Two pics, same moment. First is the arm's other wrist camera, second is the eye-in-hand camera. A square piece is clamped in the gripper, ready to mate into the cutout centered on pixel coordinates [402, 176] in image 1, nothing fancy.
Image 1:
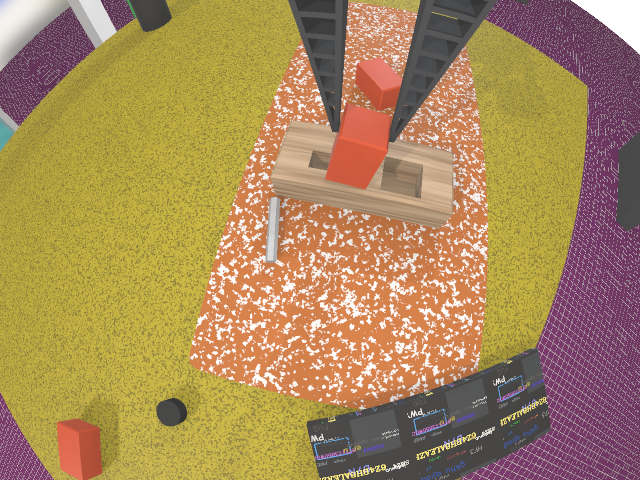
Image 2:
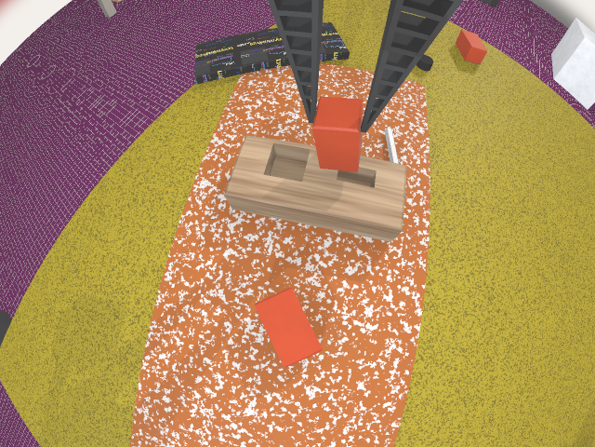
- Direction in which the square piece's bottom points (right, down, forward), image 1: [-0.14, 0.31, 0.94]
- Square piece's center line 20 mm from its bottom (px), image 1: [355, 151]
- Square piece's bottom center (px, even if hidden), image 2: [341, 155]
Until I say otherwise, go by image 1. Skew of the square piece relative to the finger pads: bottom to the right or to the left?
Left
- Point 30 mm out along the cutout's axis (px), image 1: [413, 151]
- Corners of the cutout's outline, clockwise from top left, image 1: [385, 156], [423, 164], [420, 198], [380, 189]
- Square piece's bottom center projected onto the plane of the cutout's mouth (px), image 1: [347, 175]
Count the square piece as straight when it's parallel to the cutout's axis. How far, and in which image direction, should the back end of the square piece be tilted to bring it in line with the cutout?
9° to the left
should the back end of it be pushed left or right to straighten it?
left
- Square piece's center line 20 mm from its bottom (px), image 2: [340, 138]
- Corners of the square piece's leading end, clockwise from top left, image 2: [327, 140], [359, 143], [356, 171], [321, 168]
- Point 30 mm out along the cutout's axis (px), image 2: [285, 137]
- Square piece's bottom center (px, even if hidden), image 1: [348, 168]
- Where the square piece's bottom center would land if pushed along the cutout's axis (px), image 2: [339, 161]
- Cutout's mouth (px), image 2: [287, 161]
